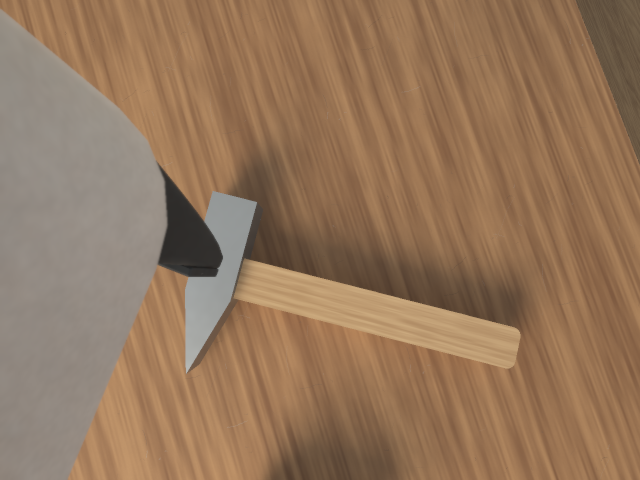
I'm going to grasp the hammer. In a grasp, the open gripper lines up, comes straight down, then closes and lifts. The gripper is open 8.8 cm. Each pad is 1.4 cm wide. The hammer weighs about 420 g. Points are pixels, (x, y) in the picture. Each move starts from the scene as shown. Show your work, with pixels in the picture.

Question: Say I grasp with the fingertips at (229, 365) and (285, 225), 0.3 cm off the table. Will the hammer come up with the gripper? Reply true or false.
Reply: Way in: clear.
The fingers overlap it by 1.6 cm from their tips.
Width at the pads: 2.2 cm
Once gripped, the pads press on it head-on.
Weight: about 420 g
Center of mass: (236, 271), 1.6 cm horizontally from the middle of where it's gripped
The pads can hold that.
Answer: true

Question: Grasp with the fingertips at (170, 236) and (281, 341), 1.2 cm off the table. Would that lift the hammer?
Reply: Way in: clear.
The fingers overlap it by 1.3 cm from their tips.
Width at the pads: 4.2 cm
Once gripped, the pads press on it about 15° from head-on.
Weight: about 420 g
Center of mass: (236, 271), 1.0 cm horizontally from the middle of where it's gripped
The pads can hold that.
Answer: Yes.

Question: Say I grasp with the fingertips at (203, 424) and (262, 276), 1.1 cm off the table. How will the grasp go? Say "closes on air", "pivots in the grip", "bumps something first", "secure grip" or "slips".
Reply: Way in: a finger hits the hammer at (271, 280).
Answer: bumps something first

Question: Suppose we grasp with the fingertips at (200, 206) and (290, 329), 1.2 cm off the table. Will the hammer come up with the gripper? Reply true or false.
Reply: Way in: clear.
The fingers overlap it by 1.3 cm from their tips.
Width at the pads: 4.9 cm
Once gripped, the pads press on it about 15° from head-on.
Weight: about 420 g
Center of mass: (236, 271), 0.7 cm horizontally from the middle of where it's gripped
The pads can hold that.
Answer: true

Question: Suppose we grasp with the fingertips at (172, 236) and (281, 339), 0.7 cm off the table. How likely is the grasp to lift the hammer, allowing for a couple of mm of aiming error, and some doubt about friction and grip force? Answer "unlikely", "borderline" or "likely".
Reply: Way in: clear.
The fingers overlap it by 1.8 cm from their tips.
Width at the pads: 4.2 cm
Once gripped, the pads press on it about 15° from head-on.
Weight: about 420 g
Center of mass: (236, 271), 1.0 cm horizontally from the middle of where it's gripped
The pads can hold that.
Answer: likely
